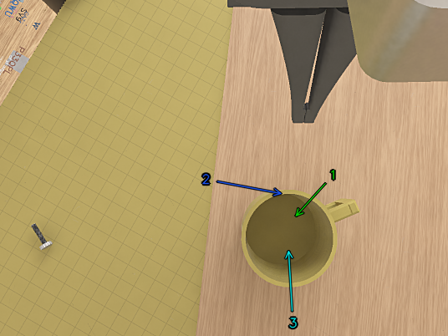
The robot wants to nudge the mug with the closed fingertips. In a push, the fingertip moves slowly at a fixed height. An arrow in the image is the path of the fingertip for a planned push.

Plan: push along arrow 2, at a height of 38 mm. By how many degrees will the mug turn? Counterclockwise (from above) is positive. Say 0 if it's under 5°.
-16
